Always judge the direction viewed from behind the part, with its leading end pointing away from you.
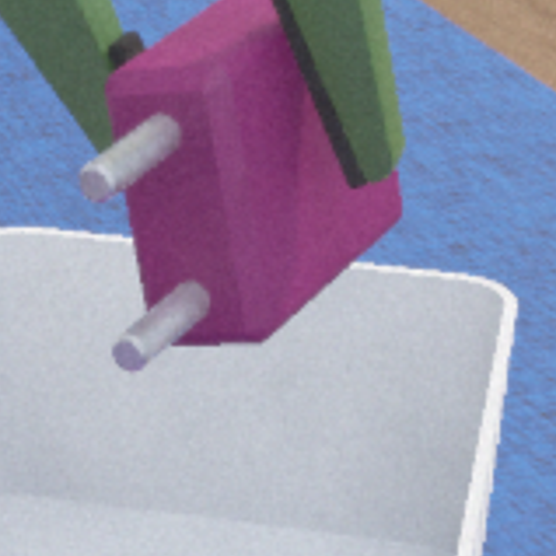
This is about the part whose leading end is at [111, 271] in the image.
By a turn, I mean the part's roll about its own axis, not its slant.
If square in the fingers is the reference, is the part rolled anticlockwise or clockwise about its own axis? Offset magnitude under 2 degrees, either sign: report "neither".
Anticlockwise
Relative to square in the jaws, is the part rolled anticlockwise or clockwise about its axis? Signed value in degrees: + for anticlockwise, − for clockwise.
13
